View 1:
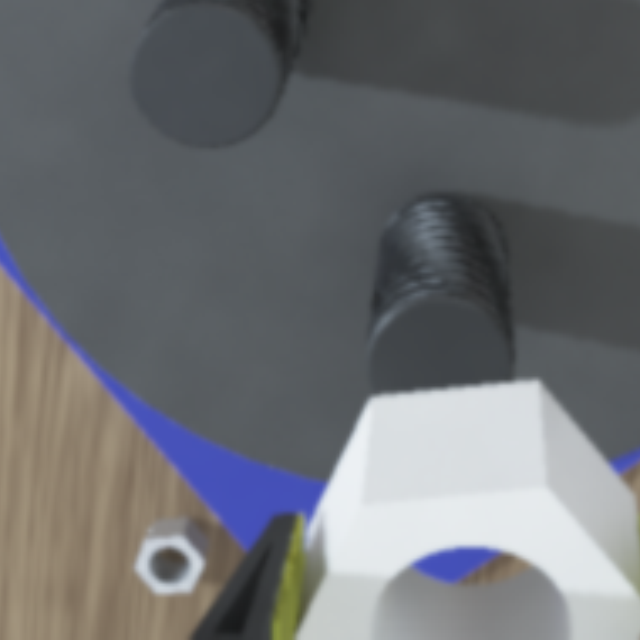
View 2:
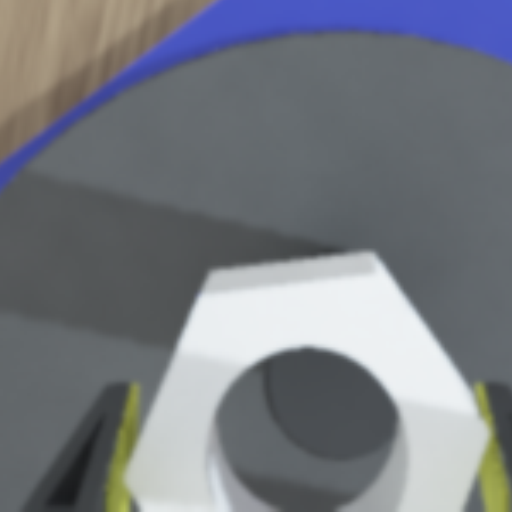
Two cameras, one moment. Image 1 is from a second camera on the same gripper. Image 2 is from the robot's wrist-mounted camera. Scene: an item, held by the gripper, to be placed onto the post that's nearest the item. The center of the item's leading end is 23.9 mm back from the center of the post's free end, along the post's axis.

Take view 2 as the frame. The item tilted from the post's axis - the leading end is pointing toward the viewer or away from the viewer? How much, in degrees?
4° away
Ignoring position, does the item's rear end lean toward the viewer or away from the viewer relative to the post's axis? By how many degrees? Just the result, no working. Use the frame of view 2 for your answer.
4° toward
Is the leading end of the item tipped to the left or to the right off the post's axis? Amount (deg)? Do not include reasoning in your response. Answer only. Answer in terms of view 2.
0°
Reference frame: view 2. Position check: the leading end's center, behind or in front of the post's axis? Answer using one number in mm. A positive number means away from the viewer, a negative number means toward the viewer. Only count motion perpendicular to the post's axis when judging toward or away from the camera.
-3.5
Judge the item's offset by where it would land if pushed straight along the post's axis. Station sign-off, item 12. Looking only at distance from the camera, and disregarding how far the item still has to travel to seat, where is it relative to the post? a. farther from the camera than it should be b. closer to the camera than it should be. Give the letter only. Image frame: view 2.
b
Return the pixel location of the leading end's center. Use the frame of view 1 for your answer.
(471, 509)
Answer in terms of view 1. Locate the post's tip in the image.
(439, 365)
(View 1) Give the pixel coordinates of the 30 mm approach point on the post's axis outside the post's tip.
(433, 519)
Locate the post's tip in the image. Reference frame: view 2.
(339, 381)
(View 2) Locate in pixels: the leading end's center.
(307, 413)
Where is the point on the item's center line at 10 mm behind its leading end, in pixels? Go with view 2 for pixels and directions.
(307, 437)
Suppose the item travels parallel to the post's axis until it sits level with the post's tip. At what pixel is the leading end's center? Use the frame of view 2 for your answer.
(307, 353)
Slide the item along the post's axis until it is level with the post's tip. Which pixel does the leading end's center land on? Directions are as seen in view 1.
(471, 388)
